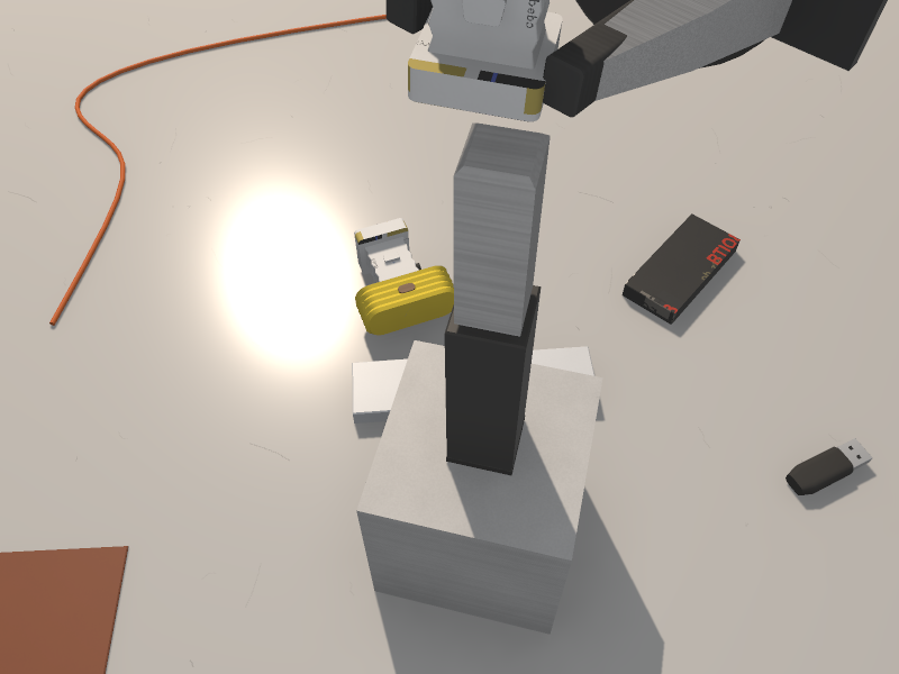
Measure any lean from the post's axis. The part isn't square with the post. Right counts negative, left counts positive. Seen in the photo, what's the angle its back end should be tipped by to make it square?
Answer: 2°
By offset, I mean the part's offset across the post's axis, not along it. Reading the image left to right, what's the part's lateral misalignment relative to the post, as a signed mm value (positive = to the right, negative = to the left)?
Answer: -5 mm
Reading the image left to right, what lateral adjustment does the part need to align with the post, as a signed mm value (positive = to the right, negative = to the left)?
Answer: +5 mm
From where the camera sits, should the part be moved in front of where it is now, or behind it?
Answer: behind
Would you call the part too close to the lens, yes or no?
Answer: Yes
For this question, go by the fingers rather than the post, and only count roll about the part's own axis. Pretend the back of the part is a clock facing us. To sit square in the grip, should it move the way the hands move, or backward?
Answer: It should move the way the hands move, 27°.
